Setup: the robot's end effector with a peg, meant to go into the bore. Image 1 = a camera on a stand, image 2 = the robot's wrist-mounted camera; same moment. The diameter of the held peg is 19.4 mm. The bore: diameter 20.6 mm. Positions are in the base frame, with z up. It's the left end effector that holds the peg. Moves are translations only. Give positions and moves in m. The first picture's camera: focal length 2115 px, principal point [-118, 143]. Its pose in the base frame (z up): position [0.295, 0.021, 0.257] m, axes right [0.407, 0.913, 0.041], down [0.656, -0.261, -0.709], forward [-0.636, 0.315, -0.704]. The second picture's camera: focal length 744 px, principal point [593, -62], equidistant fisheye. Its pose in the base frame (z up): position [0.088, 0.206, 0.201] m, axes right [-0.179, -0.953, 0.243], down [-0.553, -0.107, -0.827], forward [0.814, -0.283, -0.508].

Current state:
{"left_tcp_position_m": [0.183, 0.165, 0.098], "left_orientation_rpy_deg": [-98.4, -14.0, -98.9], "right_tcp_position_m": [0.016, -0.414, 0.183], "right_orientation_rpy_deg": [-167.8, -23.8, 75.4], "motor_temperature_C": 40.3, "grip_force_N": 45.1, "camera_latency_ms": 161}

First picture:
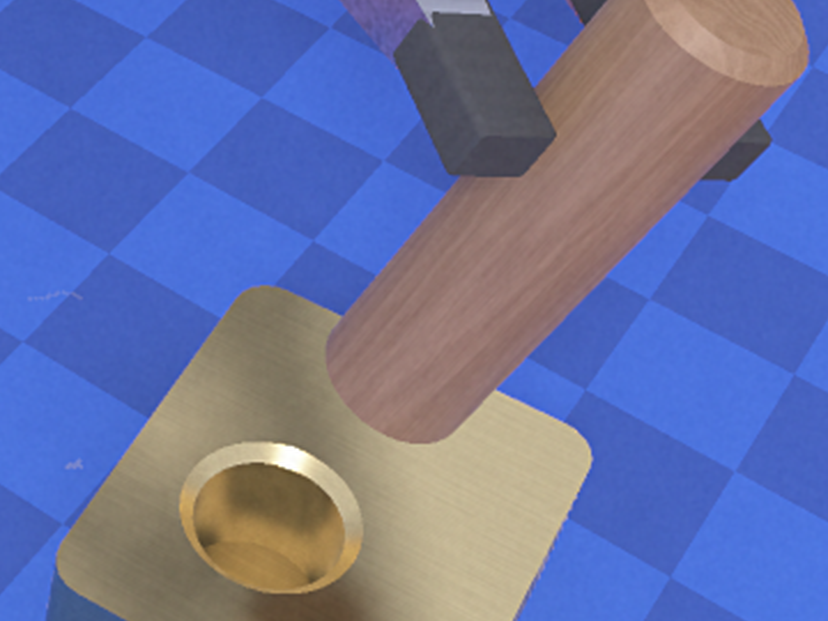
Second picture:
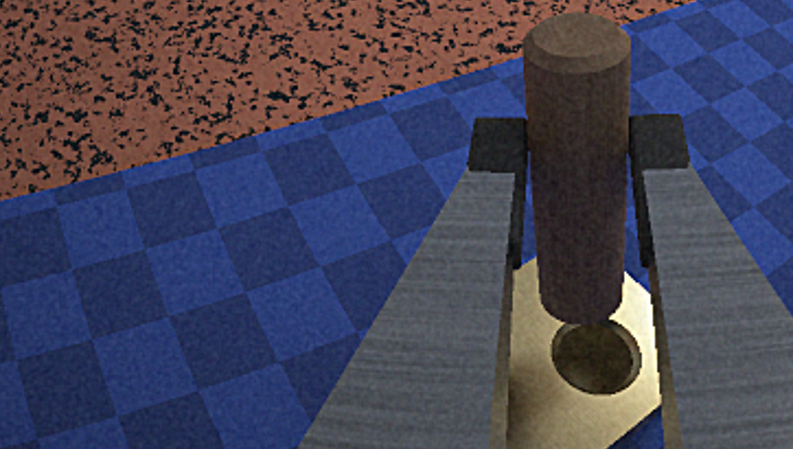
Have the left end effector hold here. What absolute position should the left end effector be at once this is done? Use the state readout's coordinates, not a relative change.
[0.183, 0.165, 0.098]

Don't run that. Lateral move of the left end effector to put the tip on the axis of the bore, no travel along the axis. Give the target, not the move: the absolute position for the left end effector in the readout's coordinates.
[0.180, 0.155, 0.098]
